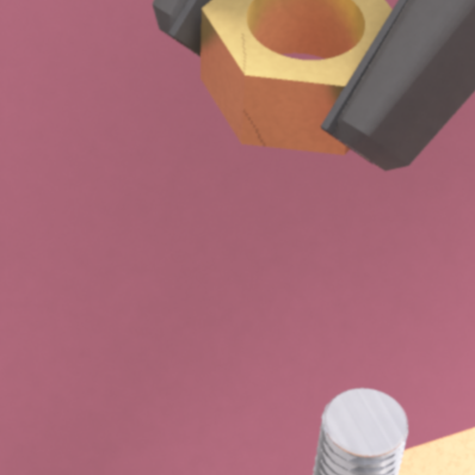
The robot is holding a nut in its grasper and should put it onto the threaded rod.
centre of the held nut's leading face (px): [300, 91]
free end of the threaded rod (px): [366, 419]
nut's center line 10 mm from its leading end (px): [306, 21]
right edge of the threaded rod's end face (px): [408, 426]
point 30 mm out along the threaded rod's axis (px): [397, 267]
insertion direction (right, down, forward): [-0.16, 0.67, 0.72]
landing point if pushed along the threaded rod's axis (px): [263, 387]
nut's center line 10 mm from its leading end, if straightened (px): [308, 19]

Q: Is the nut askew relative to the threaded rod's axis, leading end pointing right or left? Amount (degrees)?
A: right, 1°

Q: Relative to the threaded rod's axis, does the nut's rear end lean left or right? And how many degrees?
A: left, 1°

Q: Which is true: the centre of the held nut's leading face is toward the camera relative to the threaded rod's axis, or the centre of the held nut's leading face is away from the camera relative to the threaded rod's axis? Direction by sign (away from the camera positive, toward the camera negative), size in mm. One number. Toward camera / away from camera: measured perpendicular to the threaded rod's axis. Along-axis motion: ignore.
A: 2.8

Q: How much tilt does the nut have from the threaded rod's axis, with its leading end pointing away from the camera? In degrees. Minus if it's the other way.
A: 3

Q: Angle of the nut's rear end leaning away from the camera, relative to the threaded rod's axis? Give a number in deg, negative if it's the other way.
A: -3
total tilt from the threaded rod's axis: 3°
